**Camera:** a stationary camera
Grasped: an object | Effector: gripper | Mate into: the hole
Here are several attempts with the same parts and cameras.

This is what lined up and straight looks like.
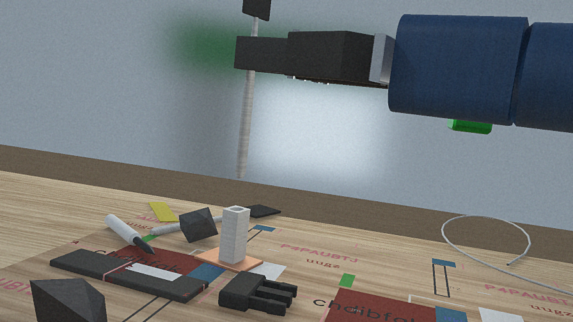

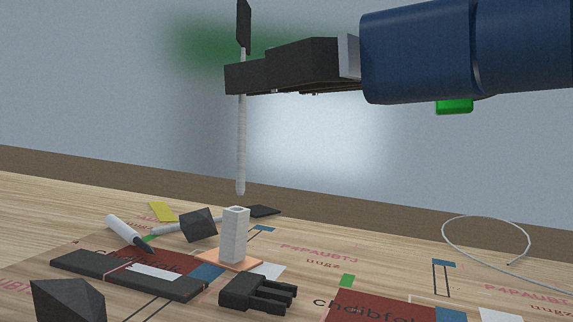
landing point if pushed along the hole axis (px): (238, 209)
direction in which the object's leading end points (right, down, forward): [0.00, 0.98, -0.17]

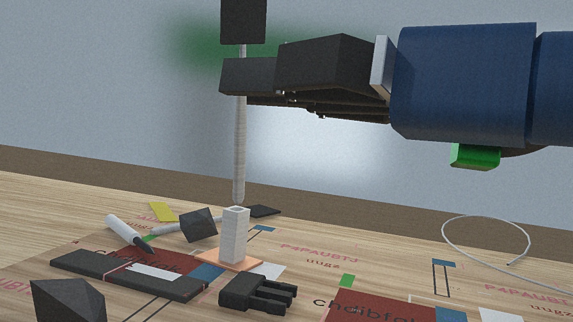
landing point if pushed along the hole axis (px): (237, 209)
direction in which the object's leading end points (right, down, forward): [-0.06, 0.93, 0.37]

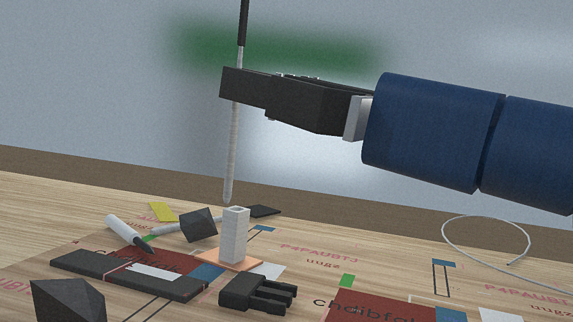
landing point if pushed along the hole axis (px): (226, 206)
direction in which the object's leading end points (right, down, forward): [-0.11, 0.97, 0.20]

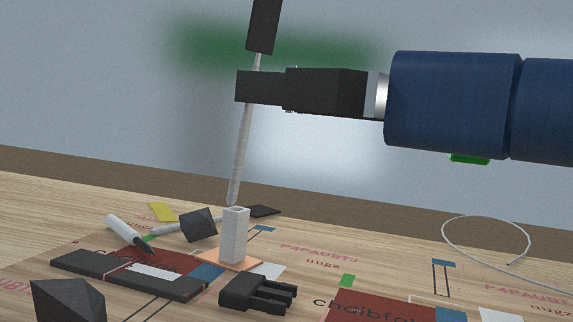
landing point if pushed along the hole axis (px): (230, 205)
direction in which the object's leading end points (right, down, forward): [-0.20, 0.96, 0.20]

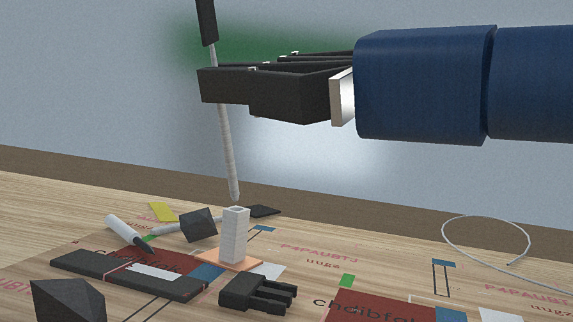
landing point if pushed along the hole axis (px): (235, 207)
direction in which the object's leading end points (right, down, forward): [0.10, 0.93, 0.35]

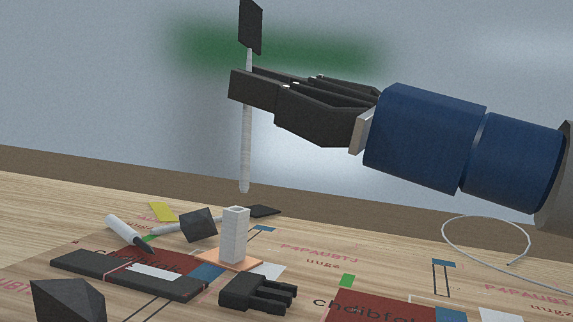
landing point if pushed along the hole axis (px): (242, 207)
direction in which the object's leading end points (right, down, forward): [-0.02, 0.98, -0.18]
